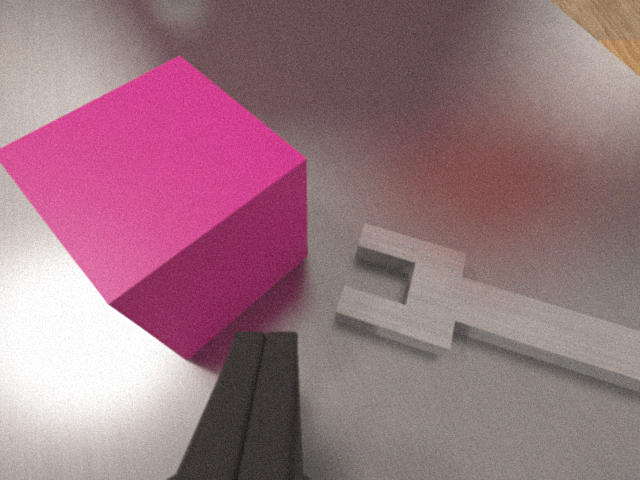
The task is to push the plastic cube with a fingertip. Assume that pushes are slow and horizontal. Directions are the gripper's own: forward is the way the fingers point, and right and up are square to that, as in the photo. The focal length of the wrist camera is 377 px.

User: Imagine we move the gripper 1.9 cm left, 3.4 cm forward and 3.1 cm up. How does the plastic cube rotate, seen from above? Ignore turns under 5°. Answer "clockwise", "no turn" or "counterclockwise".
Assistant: counterclockwise

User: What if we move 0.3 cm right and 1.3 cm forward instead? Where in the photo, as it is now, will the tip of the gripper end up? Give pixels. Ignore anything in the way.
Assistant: (283, 328)
